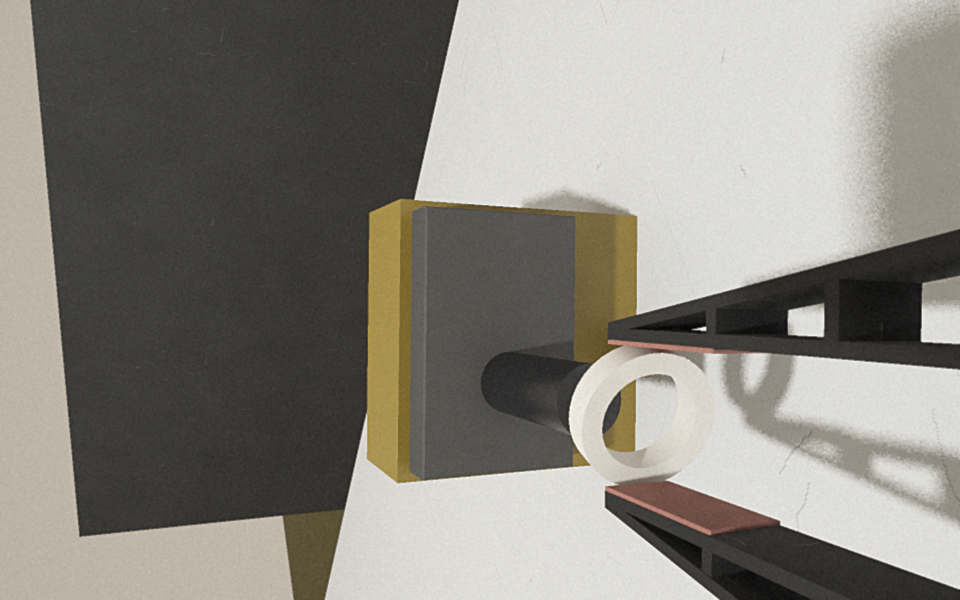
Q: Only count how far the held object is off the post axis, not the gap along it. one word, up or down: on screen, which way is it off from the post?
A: up

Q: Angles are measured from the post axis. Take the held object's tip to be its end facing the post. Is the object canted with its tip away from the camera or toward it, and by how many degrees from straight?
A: Tip away from the camera, 4.2°

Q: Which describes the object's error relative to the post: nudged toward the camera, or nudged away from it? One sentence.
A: It's nudged toward the camera.

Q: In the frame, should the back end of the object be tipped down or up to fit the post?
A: up
